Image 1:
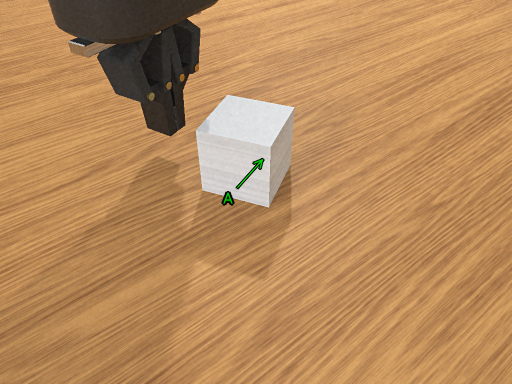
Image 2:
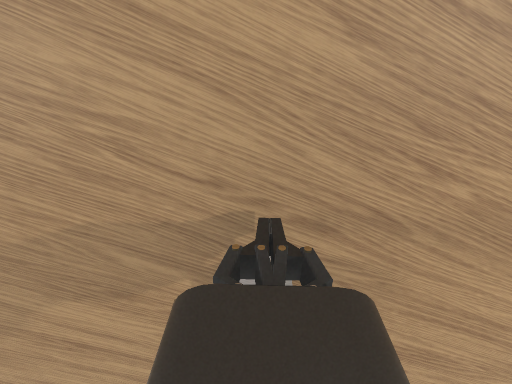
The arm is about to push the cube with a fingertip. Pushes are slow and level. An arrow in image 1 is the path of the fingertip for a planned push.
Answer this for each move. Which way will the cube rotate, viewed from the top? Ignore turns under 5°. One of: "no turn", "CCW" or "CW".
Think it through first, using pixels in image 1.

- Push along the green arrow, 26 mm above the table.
Center of mass: (247, 149)
Path: (237, 187) to (262, 159)
Looking along the push, its line passes 15 mm right of the center of mass.
Pushing on the right turns it counterclockwise.
Answer: CCW
